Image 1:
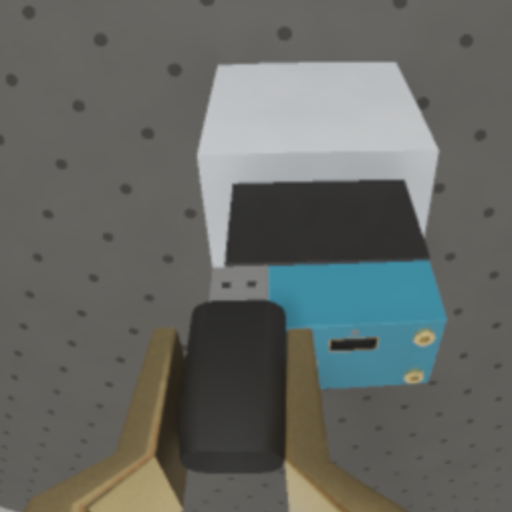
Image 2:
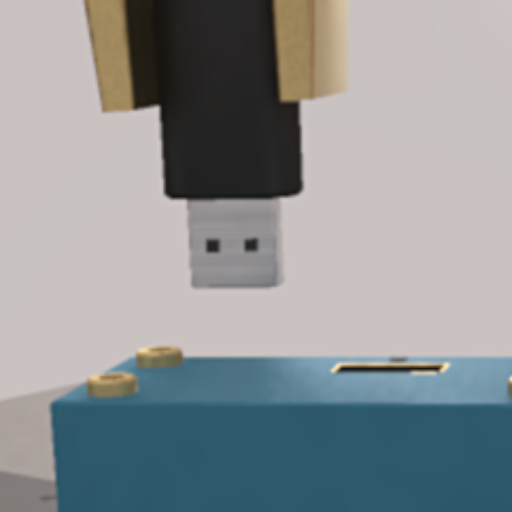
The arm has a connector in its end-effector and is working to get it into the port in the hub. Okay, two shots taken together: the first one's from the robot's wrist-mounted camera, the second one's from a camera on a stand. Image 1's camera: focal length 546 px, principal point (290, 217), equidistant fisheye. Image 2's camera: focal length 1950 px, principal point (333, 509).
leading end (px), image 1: (241, 273)
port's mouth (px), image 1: (353, 344)
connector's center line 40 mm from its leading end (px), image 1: (232, 438)
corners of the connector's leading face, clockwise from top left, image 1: (212, 266), (268, 264), (269, 279), (214, 281)
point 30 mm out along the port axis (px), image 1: (366, 443)
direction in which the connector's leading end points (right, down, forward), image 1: [-0.02, -0.62, 0.78]
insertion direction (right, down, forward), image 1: [-0.02, -0.62, 0.78]
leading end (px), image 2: (238, 285)
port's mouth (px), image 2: (390, 368)
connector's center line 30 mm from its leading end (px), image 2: (227, 59)
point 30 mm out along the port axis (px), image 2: (382, 107)
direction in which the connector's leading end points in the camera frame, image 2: [0.04, 0.97, 0.24]
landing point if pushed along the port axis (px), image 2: (240, 324)
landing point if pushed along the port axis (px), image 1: (242, 256)
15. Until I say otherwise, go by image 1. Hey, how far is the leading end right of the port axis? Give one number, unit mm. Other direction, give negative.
-25.8
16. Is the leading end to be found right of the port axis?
no
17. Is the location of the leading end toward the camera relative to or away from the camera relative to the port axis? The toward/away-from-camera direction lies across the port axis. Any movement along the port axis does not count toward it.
toward
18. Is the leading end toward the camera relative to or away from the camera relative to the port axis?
toward
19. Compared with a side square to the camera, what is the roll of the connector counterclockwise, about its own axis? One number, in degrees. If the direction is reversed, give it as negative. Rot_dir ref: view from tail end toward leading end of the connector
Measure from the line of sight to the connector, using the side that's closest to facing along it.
8
